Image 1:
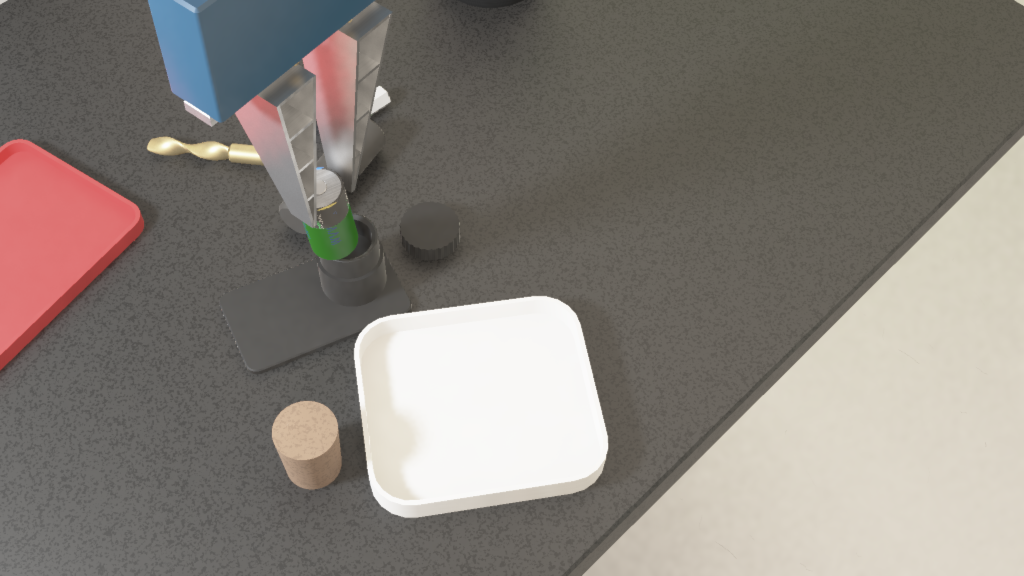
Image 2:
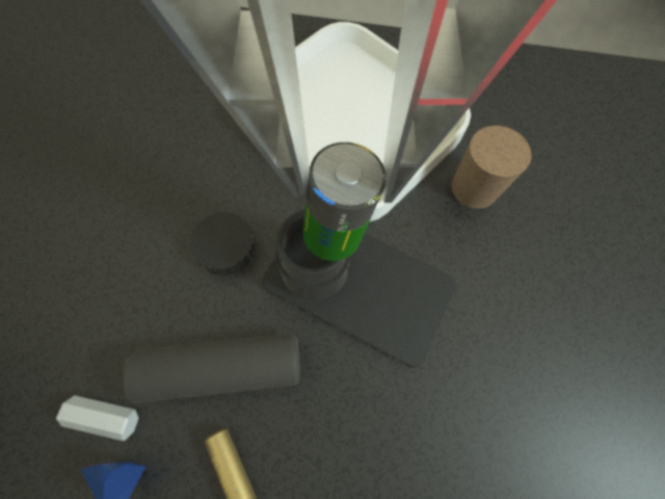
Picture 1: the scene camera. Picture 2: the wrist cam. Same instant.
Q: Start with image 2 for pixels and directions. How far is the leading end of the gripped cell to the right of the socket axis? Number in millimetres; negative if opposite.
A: 9
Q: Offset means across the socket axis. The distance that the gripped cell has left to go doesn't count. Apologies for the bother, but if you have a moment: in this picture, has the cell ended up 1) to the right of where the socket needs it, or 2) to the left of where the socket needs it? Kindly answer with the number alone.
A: 1
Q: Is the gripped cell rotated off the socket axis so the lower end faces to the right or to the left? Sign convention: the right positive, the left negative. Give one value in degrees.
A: -5.6
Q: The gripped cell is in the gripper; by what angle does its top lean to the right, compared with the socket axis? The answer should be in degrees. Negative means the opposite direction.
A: 5.6
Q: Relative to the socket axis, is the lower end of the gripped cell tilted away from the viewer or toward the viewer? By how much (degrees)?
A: away, 0.4°
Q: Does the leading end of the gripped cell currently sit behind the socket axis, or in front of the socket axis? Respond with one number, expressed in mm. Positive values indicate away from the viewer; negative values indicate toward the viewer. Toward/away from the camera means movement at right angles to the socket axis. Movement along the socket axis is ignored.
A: -1
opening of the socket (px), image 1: x=347, y=236
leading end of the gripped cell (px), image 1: x=334, y=239
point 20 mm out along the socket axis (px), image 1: x=343, y=214
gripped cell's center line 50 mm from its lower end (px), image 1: x=318, y=188
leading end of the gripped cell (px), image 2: x=332, y=233
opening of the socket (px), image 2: x=311, y=239
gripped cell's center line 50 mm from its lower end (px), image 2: x=348, y=173
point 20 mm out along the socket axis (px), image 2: x=310, y=221
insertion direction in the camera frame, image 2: [-0.01, 0.37, 0.93]
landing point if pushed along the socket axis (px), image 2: x=331, y=240
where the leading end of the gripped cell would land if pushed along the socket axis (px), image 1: x=335, y=247
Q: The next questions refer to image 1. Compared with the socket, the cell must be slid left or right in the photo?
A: Right
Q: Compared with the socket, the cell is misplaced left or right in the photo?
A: Left
